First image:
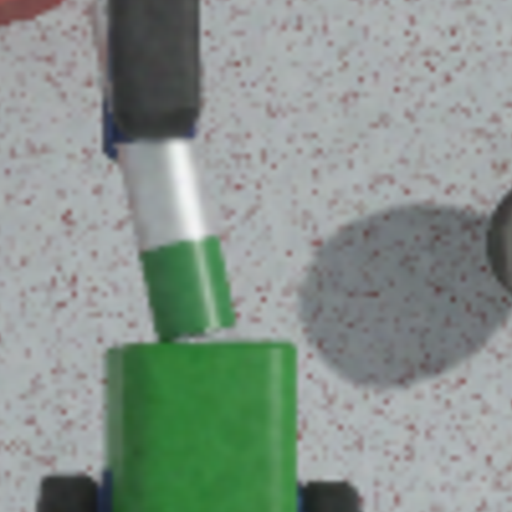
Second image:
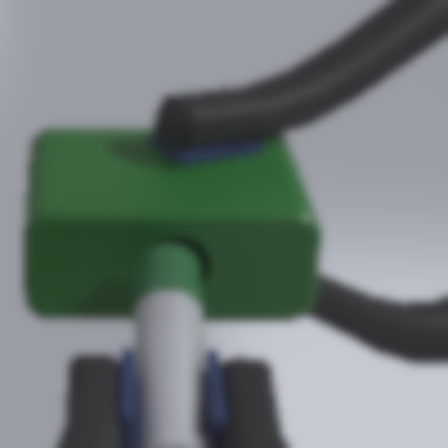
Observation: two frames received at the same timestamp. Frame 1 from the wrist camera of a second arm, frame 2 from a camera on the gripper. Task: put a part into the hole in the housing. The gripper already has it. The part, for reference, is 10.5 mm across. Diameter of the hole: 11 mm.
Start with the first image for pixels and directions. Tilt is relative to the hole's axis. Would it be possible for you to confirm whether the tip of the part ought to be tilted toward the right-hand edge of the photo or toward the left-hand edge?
It ought to be tilted toward the left-hand edge.
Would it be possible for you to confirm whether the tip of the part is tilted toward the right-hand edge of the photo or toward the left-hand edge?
It is tilted toward the right-hand edge.
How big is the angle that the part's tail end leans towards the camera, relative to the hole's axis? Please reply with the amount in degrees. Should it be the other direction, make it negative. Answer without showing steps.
-1
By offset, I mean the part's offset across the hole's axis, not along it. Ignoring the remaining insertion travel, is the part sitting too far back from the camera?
Yes.
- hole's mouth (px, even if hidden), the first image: (196, 344)
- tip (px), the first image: (197, 336)
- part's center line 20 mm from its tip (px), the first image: (165, 182)
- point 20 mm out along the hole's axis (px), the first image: (196, 185)
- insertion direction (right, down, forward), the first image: [0.01, 1.00, 0.06]
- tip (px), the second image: (166, 268)
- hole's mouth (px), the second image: (176, 266)
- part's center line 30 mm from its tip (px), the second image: (169, 399)
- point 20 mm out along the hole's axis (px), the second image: (185, 329)
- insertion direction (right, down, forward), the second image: [0.04, -0.49, 0.87]
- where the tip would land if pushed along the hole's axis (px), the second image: (166, 265)
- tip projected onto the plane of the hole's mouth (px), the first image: (197, 344)
